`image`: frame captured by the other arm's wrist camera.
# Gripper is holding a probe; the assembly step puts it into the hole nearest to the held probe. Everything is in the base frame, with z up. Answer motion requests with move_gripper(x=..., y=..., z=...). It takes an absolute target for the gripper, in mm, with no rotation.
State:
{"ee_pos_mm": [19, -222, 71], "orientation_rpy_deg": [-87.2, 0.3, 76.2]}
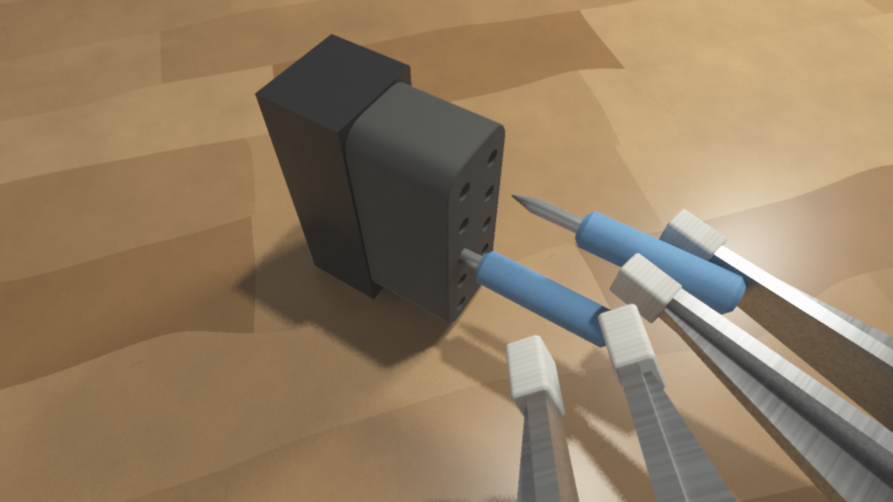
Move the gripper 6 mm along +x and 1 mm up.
move_gripper(x=25, y=-222, z=72)
